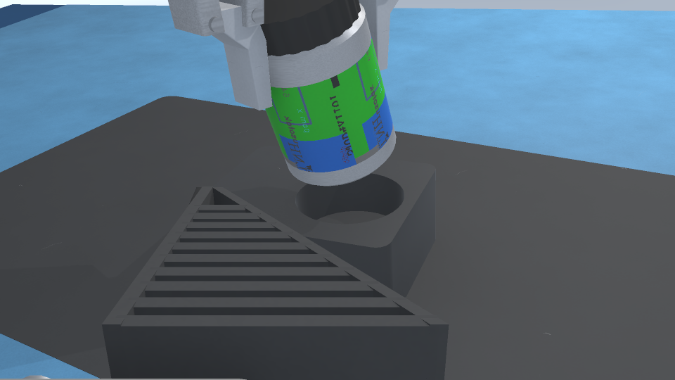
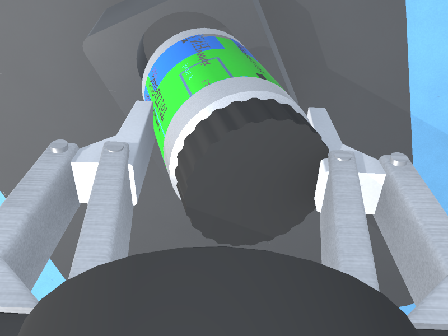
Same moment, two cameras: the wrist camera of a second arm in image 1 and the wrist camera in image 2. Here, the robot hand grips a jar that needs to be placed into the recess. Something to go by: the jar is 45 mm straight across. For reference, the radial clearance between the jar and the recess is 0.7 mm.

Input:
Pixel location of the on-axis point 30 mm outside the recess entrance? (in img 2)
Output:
(184, 97)
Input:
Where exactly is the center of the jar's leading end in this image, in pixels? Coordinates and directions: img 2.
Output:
(198, 83)
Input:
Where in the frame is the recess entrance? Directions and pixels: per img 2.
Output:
(189, 64)
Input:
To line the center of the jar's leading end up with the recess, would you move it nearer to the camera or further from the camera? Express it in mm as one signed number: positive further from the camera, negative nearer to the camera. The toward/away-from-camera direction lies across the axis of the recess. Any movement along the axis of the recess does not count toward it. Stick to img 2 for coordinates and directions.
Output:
3
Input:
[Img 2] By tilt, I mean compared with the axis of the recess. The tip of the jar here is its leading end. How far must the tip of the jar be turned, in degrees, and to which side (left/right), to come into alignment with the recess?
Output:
16 degrees, right
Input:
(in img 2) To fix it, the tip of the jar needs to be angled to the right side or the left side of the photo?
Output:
It needs to be angled to the right side.
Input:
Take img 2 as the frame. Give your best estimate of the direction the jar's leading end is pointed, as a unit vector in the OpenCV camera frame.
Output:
[-0.29, -0.55, 0.79]
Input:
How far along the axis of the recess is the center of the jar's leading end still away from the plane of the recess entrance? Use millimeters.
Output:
23 mm
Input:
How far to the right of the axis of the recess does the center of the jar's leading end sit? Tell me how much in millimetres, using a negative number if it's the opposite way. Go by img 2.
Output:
5
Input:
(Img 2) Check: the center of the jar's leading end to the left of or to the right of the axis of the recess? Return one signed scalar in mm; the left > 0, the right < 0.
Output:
-5
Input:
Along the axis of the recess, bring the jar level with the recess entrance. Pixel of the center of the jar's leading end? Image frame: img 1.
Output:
(345, 202)
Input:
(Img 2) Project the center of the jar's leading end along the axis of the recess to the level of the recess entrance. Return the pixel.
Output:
(201, 58)
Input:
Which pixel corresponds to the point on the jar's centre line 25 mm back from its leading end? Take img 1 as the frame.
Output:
(325, 100)
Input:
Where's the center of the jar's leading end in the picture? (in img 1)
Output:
(342, 151)
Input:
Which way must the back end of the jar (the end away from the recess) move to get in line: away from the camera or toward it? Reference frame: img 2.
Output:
Away from the camera
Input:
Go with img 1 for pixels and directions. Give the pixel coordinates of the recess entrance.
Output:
(349, 196)
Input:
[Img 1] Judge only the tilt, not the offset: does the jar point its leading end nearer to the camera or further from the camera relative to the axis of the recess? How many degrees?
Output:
13° further
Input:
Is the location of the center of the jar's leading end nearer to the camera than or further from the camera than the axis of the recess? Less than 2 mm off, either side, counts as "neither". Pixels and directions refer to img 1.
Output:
Nearer
